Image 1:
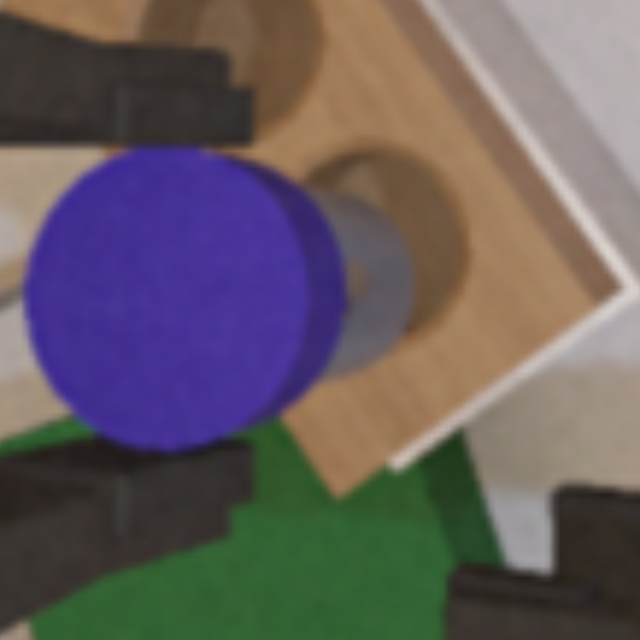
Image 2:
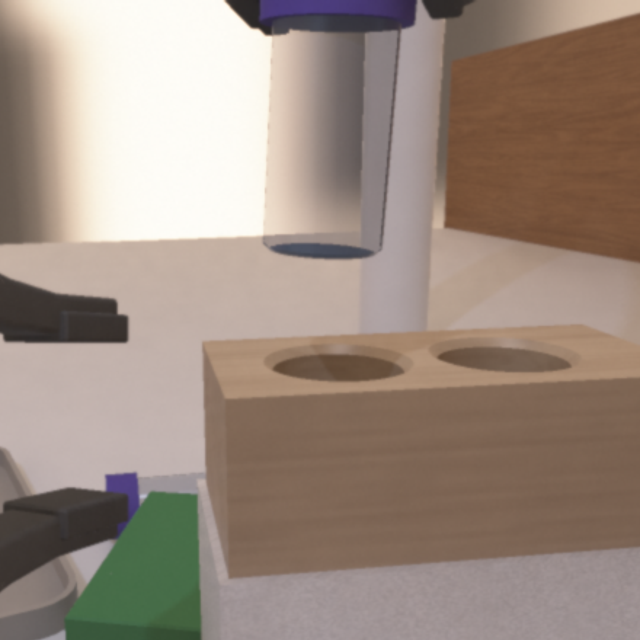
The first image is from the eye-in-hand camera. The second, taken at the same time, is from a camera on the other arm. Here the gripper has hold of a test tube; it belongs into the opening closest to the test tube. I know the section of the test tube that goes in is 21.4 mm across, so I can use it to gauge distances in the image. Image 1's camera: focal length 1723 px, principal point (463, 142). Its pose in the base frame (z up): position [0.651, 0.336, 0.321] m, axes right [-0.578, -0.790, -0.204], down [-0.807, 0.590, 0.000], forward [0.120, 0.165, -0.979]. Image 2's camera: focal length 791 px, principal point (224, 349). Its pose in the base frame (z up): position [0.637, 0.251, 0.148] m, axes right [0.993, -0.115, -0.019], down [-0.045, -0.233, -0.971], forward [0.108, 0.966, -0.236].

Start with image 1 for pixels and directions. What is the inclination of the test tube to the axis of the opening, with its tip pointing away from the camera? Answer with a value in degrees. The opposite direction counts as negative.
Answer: +1
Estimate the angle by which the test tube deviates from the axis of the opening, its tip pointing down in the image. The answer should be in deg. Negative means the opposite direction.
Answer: +3
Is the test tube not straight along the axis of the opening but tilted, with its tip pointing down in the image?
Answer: Yes
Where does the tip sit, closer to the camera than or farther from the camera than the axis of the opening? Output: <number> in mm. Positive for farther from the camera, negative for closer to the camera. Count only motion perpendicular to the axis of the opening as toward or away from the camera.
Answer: -0.2
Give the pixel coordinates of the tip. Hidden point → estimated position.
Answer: (326, 285)
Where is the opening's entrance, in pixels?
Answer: (364, 247)
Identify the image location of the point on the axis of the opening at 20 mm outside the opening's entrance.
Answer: (318, 257)
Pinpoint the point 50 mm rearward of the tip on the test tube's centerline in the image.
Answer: (166, 296)
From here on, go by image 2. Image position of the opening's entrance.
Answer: (337, 361)
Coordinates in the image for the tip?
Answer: (321, 250)
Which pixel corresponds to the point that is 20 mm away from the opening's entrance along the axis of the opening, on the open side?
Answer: (339, 253)
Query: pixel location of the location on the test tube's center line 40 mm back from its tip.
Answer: (337, 11)
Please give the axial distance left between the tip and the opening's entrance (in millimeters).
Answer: 20.5 mm
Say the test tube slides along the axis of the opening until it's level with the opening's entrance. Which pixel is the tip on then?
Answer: (320, 360)
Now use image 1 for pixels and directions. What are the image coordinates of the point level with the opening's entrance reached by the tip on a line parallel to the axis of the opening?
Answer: (371, 271)
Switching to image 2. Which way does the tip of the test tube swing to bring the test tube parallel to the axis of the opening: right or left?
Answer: Right
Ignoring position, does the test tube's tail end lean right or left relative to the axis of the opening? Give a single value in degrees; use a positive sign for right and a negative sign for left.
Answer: +3
